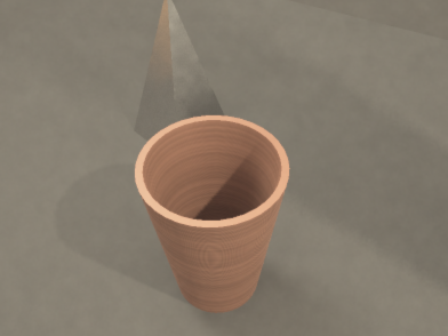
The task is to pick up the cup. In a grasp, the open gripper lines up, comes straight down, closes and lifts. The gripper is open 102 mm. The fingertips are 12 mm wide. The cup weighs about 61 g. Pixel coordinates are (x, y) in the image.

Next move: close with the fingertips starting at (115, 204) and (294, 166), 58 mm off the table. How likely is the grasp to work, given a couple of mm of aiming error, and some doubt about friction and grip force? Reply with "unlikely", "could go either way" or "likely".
could go either way
